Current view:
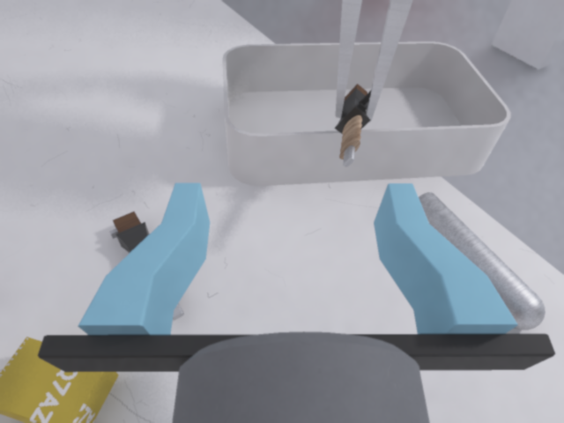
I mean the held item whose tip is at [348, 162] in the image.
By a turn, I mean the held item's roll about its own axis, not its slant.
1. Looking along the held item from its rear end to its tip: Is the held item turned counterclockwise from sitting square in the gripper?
yes

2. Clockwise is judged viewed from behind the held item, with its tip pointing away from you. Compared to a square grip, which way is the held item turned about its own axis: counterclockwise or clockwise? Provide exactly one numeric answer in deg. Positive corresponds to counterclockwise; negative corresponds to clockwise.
+32

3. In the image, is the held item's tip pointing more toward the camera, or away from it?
toward

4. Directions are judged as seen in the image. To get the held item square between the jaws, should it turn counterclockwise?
yes
